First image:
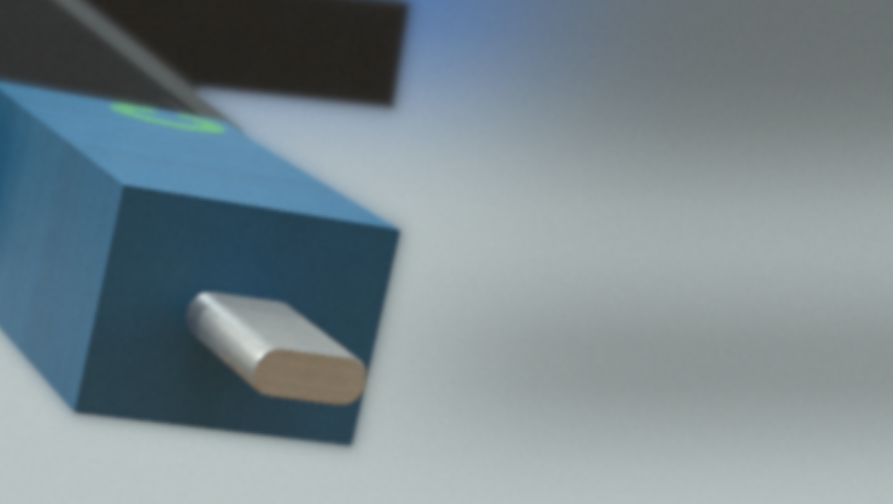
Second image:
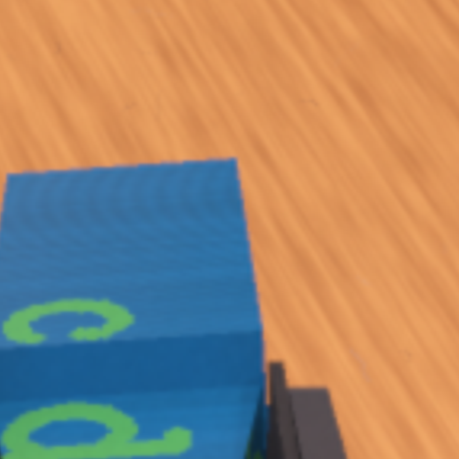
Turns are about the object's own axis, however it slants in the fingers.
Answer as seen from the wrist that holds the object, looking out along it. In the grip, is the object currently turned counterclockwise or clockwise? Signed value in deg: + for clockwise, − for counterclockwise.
-4
